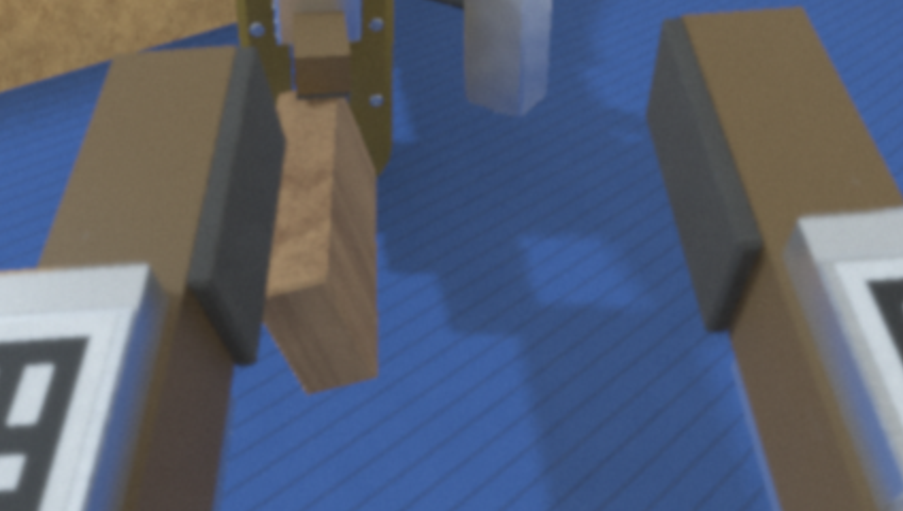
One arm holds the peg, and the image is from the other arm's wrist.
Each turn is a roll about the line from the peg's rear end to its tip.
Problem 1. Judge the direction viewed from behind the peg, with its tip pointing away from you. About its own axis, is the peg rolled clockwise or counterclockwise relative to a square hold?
clockwise

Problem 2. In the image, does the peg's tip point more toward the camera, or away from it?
toward
